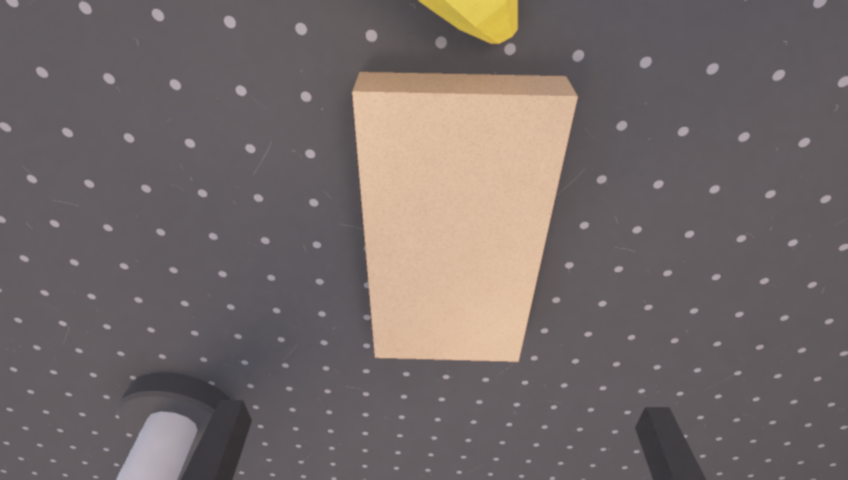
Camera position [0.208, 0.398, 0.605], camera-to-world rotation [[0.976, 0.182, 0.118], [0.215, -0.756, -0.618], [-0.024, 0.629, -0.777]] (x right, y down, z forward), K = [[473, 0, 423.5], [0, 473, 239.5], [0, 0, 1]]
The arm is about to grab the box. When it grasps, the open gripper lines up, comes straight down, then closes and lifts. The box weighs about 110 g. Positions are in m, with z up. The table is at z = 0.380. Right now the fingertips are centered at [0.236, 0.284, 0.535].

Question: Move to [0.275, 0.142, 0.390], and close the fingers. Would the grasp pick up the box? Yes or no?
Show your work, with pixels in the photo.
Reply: Open fingertips: [370, 339] and [521, 341]
Their height above the table: 0.010 m
Way in: clear.
The fingers overlap it by 0.014 m from their tips.
Width at the pads: 0.097 m
Once gripped, the pads press on it head-on.
Weight: about 110 g
Center of mass: [453, 242], 0.092 m horizontally from the middle of where it's gripped
The pads can hold that.
Answer: Yes
